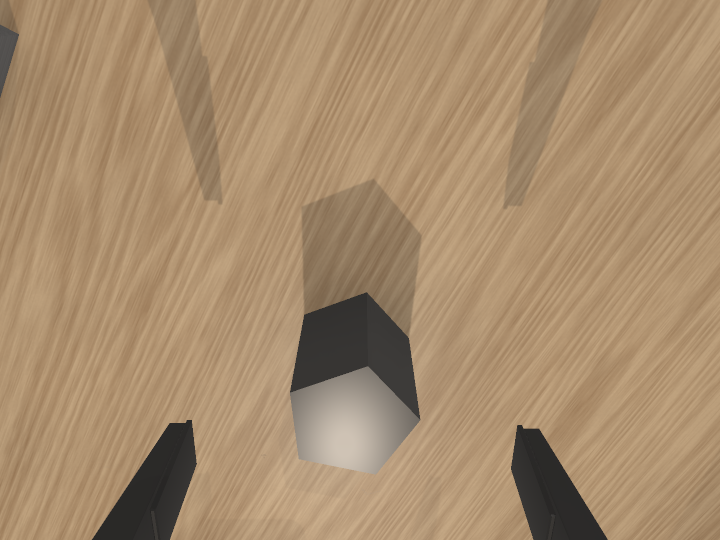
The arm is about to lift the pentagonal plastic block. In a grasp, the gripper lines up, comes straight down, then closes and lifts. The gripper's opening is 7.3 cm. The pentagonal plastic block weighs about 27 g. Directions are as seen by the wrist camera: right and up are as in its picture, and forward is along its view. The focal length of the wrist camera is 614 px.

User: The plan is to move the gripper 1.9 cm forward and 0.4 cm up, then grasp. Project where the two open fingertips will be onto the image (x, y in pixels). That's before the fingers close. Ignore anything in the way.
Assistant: (212, 408) and (494, 412)

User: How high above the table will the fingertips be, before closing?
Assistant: 3.6 cm

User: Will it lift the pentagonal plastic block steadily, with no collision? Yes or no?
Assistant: Yes
